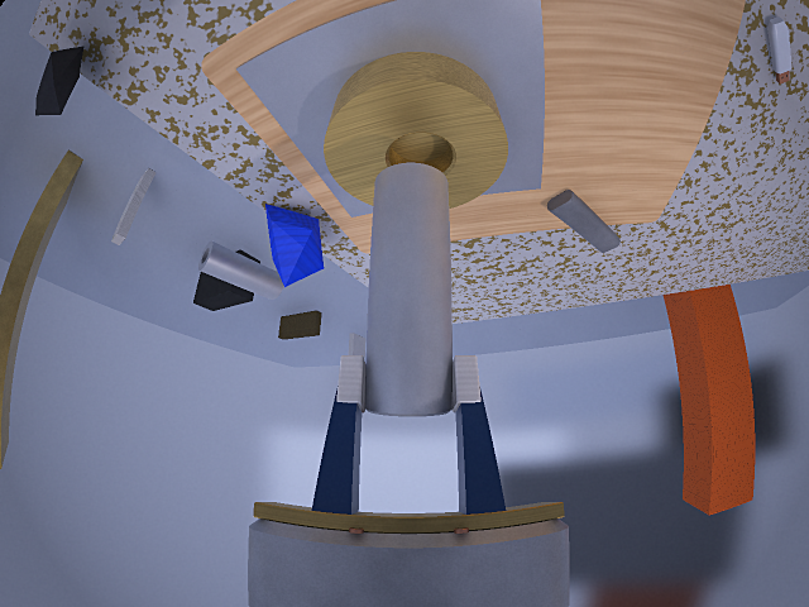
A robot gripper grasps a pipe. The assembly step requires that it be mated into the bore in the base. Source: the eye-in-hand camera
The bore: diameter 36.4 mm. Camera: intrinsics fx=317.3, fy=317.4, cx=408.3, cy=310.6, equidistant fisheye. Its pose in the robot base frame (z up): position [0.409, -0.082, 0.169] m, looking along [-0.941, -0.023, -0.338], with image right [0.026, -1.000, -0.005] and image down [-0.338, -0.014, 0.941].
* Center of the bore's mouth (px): [420, 159]
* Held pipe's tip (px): [411, 184]
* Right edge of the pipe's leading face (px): [447, 185]
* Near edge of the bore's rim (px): [420, 134]
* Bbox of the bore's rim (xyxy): [388, 134, 453, 180]
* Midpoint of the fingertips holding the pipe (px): [408, 363]
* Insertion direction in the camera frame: [0.01, -0.94, 0.34]
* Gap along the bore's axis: 28.0 mm
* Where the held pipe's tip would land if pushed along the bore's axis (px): [411, 147]

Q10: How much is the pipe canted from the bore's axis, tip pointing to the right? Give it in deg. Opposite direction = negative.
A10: 1

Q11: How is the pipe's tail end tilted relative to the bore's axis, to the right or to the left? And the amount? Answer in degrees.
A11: 1° left

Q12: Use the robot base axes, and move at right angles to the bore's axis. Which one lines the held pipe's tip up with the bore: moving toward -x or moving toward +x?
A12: -x

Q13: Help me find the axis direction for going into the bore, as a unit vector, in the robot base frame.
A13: [0.00, 0.00, -1.00]

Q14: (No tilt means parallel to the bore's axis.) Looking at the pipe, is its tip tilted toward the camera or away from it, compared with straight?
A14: toward

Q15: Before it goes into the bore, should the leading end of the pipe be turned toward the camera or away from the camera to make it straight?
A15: away

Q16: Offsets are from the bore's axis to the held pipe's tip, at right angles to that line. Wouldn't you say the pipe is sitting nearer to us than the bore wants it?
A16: Yes

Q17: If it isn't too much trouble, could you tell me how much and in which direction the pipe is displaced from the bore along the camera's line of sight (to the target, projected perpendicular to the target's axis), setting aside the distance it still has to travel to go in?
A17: 8.9 mm toward the camera

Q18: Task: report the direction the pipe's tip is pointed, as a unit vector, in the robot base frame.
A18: [0.15, 0.00, -0.99]

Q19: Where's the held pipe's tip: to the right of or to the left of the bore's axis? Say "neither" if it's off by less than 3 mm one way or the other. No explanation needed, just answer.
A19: Left

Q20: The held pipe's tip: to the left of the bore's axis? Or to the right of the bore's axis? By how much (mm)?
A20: 5.1 mm left
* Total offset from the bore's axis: 10.2 mm
